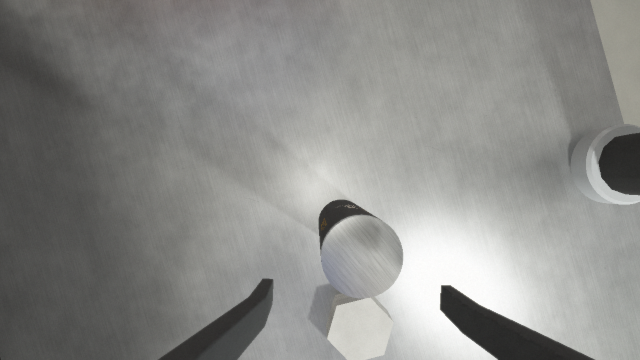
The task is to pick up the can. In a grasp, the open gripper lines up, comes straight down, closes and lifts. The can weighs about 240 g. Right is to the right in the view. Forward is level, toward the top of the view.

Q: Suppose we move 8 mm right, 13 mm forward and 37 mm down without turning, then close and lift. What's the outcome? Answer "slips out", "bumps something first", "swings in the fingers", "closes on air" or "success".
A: success

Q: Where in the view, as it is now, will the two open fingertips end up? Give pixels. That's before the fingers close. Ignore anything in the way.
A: (294, 248) and (425, 253)
